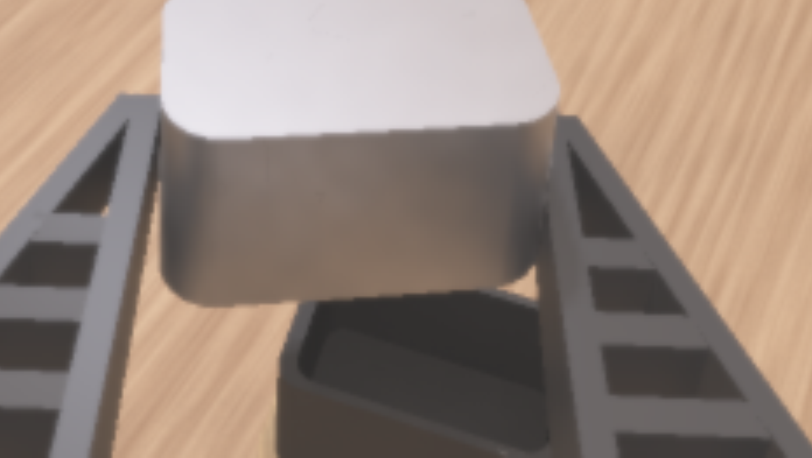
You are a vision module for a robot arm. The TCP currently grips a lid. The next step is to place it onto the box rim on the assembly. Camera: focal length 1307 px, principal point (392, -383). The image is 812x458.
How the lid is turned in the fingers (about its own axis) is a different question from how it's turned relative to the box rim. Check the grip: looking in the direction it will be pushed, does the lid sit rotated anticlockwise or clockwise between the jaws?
It sits rotated anticlockwise between the jaws.

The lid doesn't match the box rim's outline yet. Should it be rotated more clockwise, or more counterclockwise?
It should be rotated more clockwise.

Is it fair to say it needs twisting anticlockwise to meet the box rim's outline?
No

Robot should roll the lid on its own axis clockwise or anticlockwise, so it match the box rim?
clockwise

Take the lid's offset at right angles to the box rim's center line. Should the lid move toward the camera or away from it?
toward

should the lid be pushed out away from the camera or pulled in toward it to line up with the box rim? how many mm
pulled in toward the camera, 1.8 mm

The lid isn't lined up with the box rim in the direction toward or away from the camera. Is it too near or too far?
Too far

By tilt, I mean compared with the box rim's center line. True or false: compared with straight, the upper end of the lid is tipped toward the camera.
False

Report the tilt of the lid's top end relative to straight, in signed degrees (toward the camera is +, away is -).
-10.6°

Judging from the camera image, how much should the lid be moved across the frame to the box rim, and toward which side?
10.7 mm toward the right

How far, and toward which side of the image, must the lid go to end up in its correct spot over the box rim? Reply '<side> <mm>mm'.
right 10.7mm
